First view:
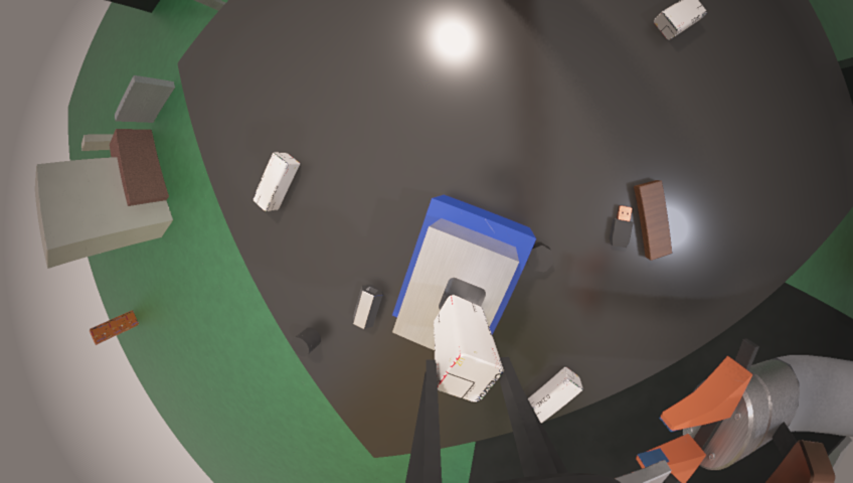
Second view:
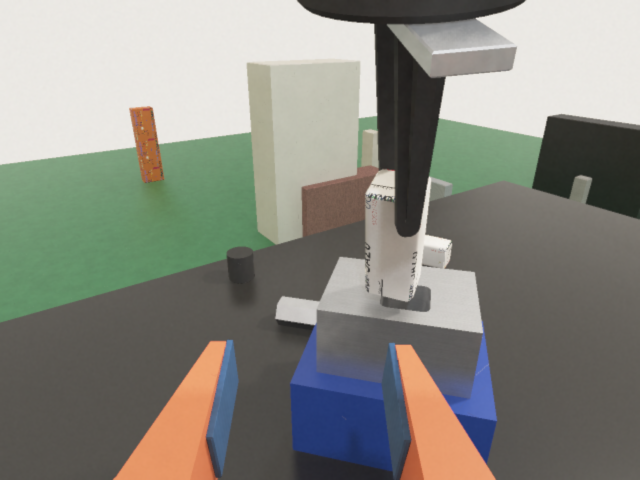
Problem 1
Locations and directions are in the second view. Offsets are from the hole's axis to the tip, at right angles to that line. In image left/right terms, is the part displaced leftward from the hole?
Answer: Yes

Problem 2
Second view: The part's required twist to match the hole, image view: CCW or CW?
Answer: CCW

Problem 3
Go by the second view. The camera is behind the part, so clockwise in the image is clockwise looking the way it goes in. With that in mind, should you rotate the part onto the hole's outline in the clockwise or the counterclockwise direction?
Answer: Rotate it in the counterclockwise direction.

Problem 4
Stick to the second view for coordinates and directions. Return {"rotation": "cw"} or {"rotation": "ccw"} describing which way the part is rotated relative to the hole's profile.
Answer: {"rotation": "cw"}

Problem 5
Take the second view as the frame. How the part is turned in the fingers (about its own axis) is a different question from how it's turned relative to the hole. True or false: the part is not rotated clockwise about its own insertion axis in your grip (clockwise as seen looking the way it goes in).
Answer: False

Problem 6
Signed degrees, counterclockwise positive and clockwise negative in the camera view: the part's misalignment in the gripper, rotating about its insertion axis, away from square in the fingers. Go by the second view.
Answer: -27°

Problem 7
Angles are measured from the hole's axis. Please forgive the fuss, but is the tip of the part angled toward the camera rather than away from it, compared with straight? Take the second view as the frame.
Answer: No

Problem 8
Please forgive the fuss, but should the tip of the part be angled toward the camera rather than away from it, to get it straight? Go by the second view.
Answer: Yes
